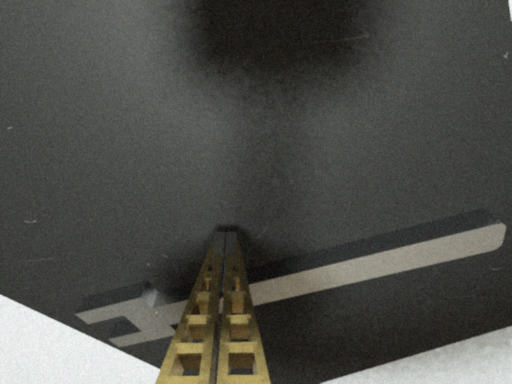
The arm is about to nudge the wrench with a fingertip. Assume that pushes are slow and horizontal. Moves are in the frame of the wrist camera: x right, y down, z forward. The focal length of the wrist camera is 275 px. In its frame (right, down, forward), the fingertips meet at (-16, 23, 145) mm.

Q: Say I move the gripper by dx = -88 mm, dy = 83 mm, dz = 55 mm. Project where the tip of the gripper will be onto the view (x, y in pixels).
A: (113, 337)

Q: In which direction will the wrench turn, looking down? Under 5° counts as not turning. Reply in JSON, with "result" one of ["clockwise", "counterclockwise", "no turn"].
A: {"result": "counterclockwise"}
